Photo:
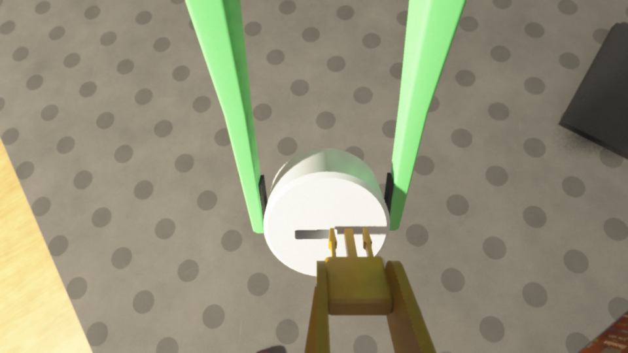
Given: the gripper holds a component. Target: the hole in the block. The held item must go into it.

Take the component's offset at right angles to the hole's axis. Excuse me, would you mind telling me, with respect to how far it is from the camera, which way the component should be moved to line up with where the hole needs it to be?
Farther from the camera

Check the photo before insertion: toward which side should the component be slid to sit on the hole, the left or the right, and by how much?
The left, 14 mm

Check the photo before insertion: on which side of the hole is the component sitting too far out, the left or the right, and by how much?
The right, 14 mm

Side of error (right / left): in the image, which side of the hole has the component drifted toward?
Right
